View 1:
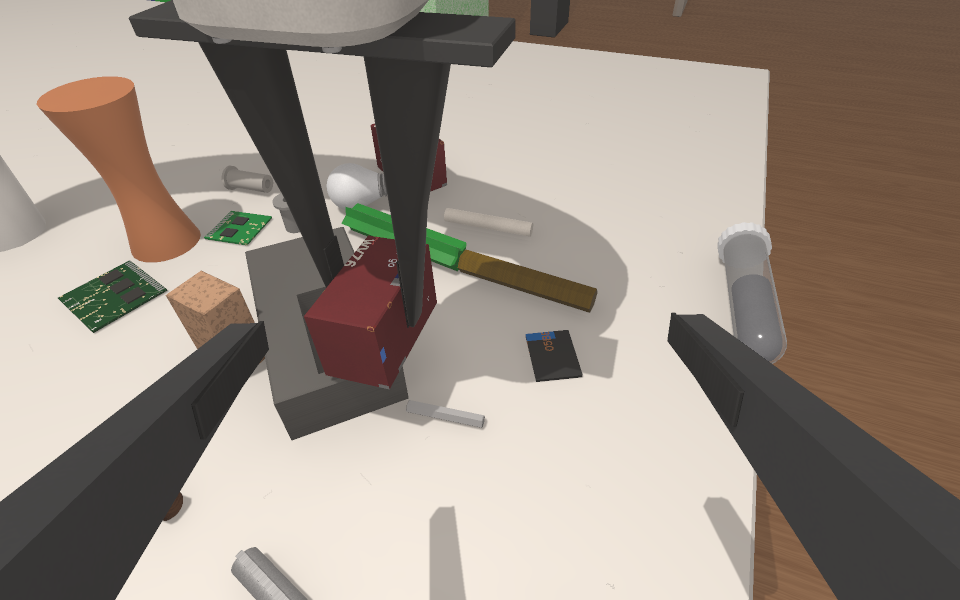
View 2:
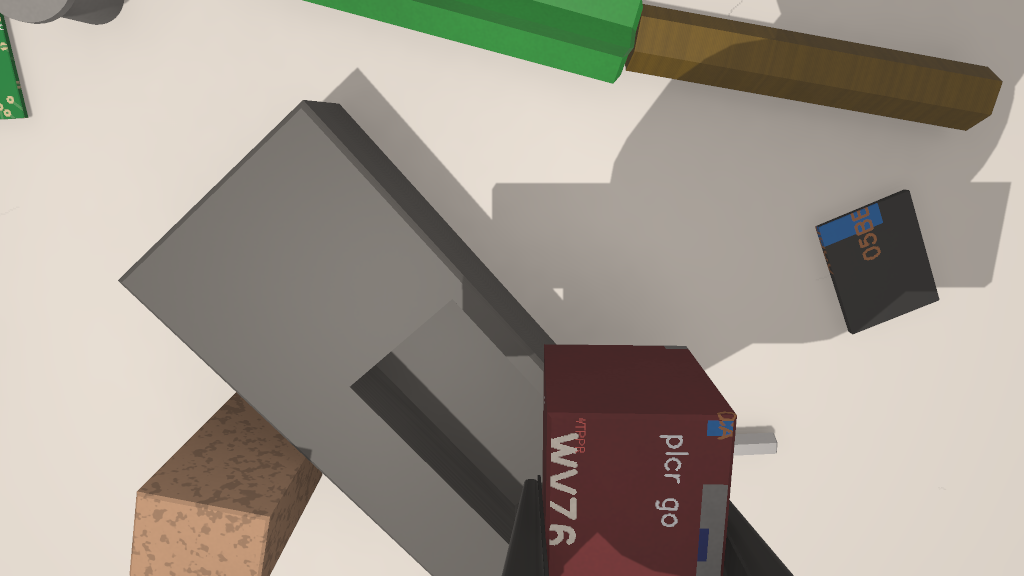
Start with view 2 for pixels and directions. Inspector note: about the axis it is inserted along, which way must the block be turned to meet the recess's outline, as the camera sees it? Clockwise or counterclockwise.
counterclockwise

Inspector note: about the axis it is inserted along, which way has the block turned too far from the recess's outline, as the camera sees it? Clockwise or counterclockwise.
clockwise

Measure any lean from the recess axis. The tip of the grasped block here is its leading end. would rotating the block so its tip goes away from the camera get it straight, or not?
no

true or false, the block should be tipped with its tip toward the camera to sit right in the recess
true

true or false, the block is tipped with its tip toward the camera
false

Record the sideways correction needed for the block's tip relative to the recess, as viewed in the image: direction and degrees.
Left, 2°

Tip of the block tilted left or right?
Right

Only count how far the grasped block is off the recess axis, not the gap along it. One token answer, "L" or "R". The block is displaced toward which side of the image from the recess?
R

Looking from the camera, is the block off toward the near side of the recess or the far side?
Far side

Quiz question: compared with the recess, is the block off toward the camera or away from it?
Away from it

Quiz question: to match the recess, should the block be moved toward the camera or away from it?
Toward it
